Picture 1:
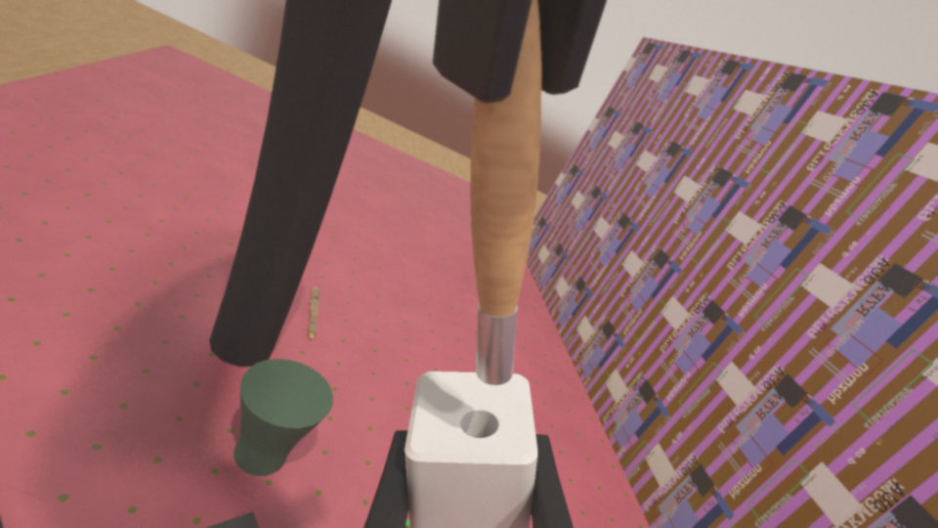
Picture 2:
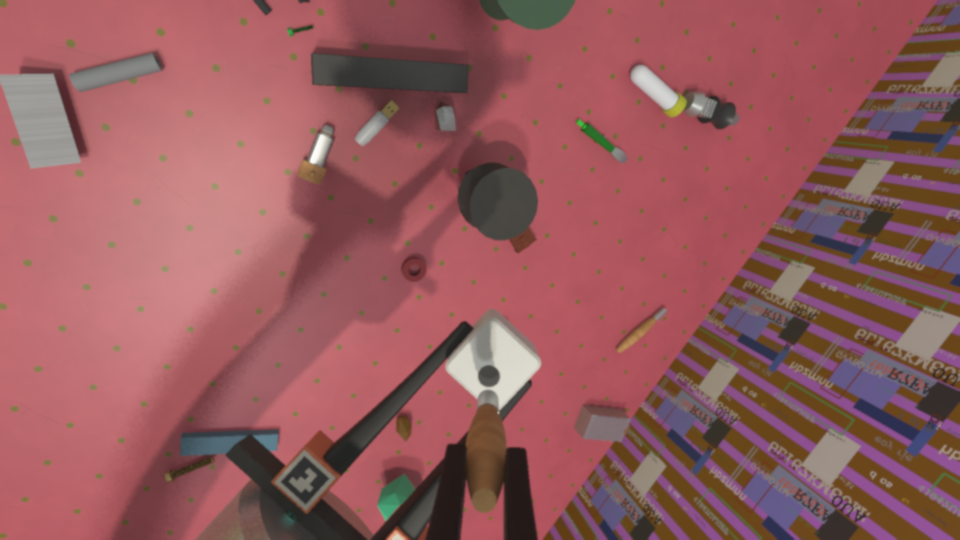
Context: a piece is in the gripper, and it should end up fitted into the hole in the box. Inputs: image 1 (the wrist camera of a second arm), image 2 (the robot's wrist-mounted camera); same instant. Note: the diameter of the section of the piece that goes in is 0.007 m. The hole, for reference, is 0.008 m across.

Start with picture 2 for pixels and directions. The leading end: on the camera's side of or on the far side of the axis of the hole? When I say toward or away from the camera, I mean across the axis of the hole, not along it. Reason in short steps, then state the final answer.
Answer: Picture 2: leading end at (488, 399), hole at (488, 376)
Picture 1: leading end at (494, 373), hole at (479, 422)
Let g be the gap along the axis, d the offset away from picture 2's camera, and s the offset to the right in picture 2
s ≈ 0.0 mm
In picture 2 it looks 7.6 mm out along the axis: 0.25 g + 0.97 d = 7.6
In picture 1 it looks 9.0 mm out along the axis: 0.71 g - 0.52 d + 0.47 s = 9.0
Solving: g = 15.5 mm, d = 3.8 mm
Final answer: far side

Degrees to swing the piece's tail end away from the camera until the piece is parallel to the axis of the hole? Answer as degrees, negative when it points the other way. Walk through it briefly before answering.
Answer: If it were straight, the piece would be seen about 17° from end-on
It's seen about 17° from end-on
Its tail end leans 17 - 17 = 0°
Final answer: 0
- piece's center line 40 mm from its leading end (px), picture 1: (504, 167)
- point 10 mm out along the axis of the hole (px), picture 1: (480, 385)
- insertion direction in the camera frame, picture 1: [-0.02, 0.89, 0.45]
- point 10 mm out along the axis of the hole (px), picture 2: (488, 383)
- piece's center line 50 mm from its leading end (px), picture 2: (485, 464)
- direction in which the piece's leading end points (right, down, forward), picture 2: [0.03, -0.05, 1.00]
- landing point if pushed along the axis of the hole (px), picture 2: (488, 386)
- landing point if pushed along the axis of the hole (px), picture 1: (491, 433)
